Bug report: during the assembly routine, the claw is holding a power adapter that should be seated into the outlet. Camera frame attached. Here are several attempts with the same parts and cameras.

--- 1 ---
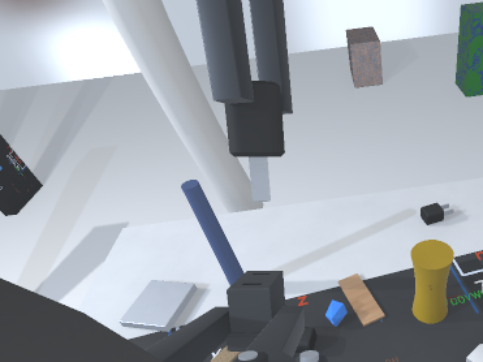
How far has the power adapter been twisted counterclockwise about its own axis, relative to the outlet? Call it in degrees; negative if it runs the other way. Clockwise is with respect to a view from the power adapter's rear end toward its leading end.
14
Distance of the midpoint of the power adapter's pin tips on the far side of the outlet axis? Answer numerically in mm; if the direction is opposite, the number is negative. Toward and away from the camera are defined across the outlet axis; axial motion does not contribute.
4.3
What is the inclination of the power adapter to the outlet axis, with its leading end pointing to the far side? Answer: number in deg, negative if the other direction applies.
0

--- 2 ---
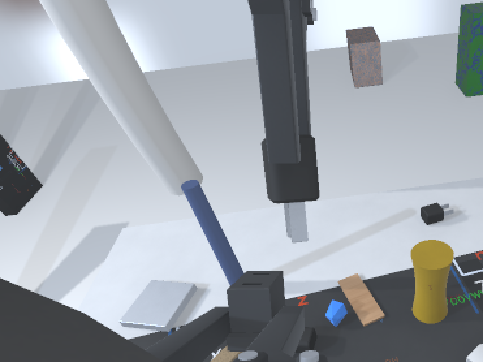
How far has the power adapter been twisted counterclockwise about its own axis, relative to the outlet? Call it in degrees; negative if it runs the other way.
19
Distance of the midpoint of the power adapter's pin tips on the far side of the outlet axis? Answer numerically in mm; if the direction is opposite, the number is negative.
8.9
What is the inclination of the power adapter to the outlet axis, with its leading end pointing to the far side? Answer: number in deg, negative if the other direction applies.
-1
